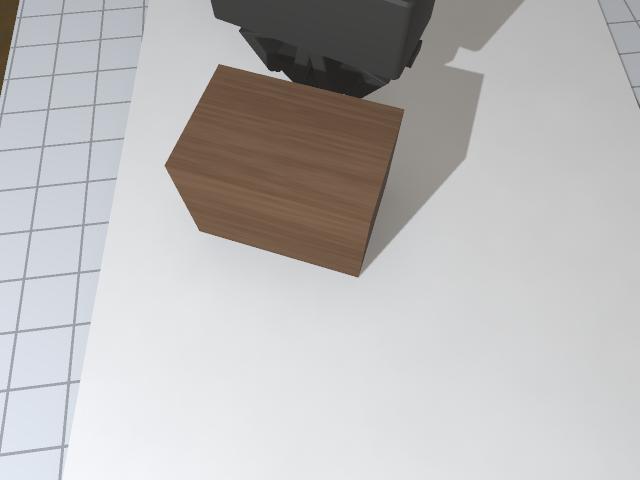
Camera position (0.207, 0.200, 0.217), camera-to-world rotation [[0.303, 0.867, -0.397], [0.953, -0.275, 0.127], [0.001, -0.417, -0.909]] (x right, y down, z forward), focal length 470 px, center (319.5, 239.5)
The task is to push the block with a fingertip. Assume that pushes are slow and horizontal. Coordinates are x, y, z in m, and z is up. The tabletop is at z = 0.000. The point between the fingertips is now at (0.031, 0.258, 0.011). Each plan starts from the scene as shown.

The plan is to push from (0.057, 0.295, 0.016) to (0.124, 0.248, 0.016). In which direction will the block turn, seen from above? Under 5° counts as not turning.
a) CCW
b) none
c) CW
c

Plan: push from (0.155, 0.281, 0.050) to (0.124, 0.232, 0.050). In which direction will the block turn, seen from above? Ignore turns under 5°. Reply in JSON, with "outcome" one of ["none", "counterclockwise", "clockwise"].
{"outcome": "clockwise"}
